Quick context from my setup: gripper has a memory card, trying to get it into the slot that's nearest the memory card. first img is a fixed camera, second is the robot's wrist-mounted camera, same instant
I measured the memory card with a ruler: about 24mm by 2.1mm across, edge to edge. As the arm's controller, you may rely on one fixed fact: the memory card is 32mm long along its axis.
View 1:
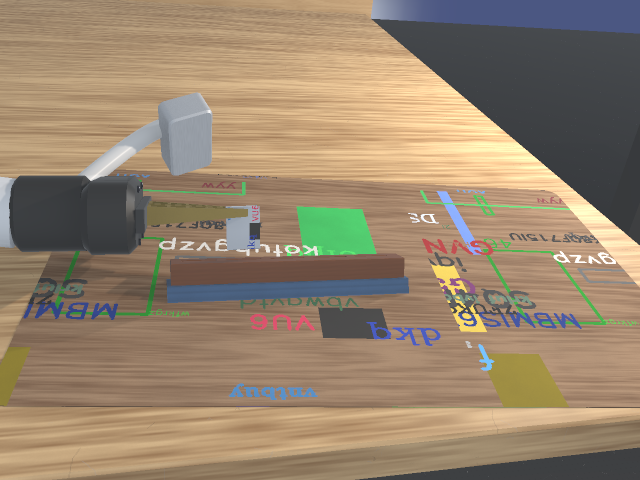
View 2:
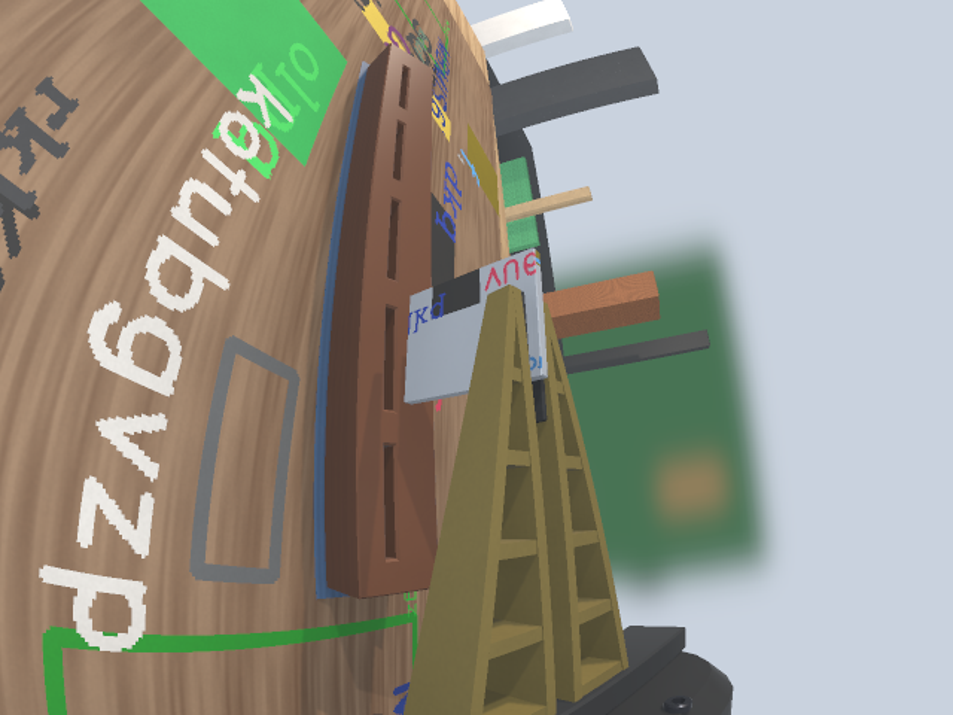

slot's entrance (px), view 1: (243, 259)
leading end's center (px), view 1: (243, 249)
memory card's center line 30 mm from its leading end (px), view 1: (242, 208)
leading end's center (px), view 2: (410, 348)
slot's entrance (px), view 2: (390, 356)
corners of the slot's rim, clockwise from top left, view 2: (387, 306), (396, 308), (394, 410), (385, 408)
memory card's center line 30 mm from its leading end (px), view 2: (531, 311)
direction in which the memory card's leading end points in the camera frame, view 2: [-0.78, 0.23, 0.59]
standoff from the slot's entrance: 0.0074 m
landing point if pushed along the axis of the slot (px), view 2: (390, 357)
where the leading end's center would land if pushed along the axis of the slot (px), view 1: (243, 259)
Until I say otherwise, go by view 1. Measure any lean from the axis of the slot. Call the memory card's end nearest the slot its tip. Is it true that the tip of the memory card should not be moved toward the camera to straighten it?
No
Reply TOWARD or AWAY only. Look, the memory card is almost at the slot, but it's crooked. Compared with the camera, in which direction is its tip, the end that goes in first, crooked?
AWAY
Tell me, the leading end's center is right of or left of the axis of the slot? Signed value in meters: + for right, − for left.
-0.0002
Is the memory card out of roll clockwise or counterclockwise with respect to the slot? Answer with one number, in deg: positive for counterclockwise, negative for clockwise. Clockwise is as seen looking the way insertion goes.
-2
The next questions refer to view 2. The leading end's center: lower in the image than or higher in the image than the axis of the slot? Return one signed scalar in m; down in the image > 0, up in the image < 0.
0.0001
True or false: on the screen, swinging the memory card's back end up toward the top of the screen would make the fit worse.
False
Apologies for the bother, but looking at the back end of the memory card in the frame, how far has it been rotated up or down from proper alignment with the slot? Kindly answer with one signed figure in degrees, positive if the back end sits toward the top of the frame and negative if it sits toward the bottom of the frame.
-5°
